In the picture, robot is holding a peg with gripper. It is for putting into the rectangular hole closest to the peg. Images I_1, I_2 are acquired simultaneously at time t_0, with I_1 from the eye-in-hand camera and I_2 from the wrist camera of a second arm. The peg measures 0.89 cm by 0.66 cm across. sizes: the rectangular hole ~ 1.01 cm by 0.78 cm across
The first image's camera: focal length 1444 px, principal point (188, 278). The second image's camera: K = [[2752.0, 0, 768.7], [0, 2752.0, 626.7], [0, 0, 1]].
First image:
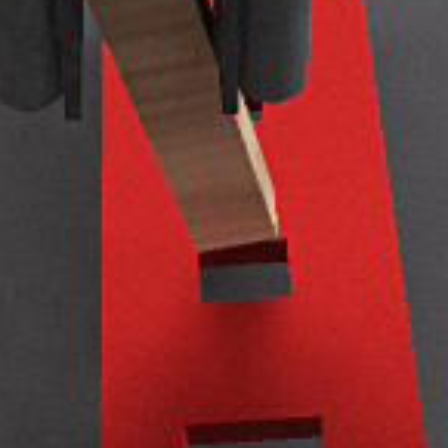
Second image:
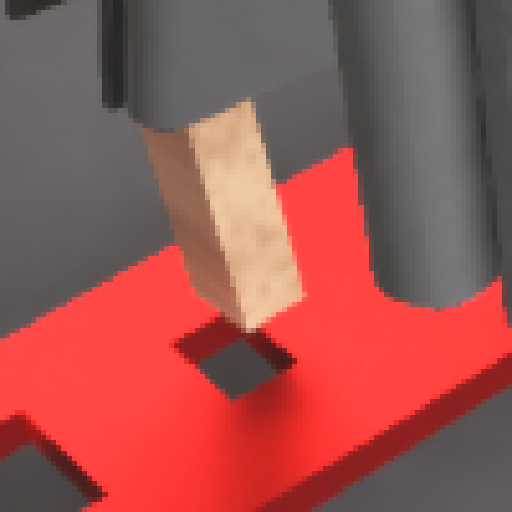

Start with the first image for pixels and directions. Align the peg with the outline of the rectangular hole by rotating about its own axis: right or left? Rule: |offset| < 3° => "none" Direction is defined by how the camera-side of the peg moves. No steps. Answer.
none
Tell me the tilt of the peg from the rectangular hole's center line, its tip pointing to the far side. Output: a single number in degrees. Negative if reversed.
1
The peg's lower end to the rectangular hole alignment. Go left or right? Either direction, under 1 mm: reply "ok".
ok
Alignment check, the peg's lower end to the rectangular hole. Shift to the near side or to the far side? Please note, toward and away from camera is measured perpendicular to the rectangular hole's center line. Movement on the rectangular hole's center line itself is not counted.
Near side
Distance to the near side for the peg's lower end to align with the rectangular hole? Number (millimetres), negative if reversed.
3
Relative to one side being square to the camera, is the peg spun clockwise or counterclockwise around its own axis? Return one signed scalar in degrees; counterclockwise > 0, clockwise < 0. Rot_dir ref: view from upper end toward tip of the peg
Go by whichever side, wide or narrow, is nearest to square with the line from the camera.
-13
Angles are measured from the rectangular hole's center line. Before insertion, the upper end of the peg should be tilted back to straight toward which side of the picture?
Right
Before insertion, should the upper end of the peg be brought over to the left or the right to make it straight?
right
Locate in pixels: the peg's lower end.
(235, 220)
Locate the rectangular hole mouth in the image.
(243, 270)
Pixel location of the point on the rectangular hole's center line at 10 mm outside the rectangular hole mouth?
(238, 214)
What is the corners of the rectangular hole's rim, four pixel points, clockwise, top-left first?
(196, 244), (286, 238), (291, 296), (198, 303)
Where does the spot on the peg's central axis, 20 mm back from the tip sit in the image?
(189, 102)
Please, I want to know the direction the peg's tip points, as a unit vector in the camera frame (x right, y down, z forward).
[0.25, 0.54, 0.81]
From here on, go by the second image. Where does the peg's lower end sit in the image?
(248, 295)
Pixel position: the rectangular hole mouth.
(233, 352)
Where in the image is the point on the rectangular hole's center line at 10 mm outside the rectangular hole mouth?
(220, 276)
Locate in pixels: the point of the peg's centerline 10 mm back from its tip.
(223, 208)
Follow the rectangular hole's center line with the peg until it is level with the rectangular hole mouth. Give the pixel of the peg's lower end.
(255, 336)
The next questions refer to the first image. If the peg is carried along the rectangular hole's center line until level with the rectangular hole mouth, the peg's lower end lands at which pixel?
(238, 250)
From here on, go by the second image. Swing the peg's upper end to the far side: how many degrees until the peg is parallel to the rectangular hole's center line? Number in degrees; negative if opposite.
-8
